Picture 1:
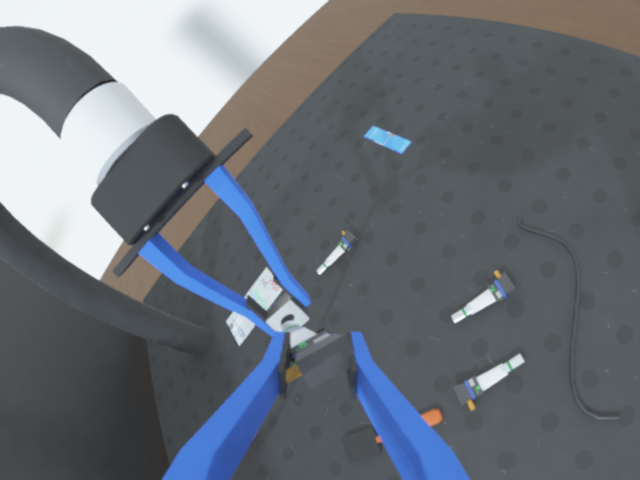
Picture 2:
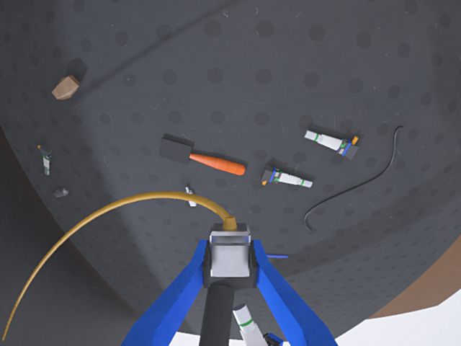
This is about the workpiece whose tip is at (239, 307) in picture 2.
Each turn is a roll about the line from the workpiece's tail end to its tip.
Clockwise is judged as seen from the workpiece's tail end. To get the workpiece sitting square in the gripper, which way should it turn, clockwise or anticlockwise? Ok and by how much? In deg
26° clockwise
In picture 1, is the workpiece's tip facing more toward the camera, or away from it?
away
